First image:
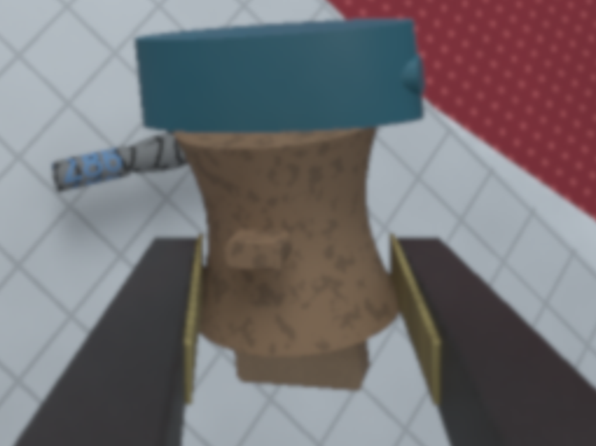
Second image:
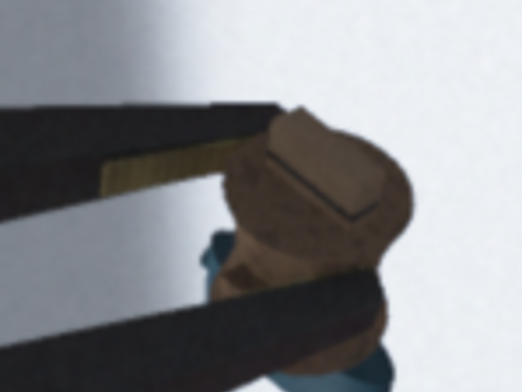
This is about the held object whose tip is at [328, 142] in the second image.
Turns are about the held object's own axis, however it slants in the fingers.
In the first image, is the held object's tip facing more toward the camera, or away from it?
away

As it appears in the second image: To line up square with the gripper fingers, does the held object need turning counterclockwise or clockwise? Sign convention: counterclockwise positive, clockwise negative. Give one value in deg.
-19
